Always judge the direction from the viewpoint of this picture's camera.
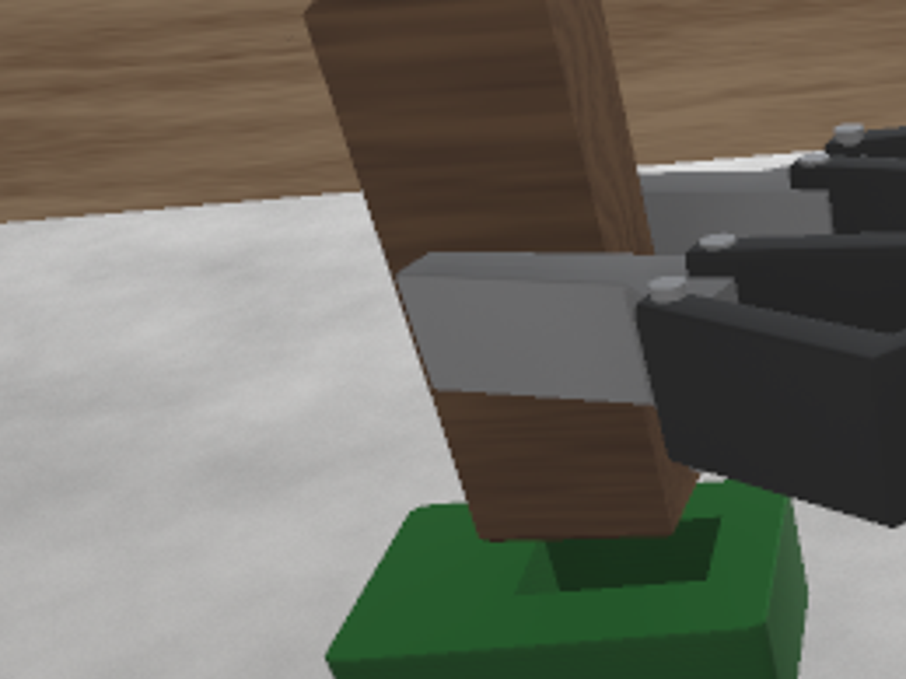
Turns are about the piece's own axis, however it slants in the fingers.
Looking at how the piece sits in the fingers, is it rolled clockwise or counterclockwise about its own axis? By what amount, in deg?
11° counterclockwise

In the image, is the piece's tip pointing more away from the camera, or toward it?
away

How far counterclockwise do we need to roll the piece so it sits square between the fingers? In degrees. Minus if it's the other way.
-11
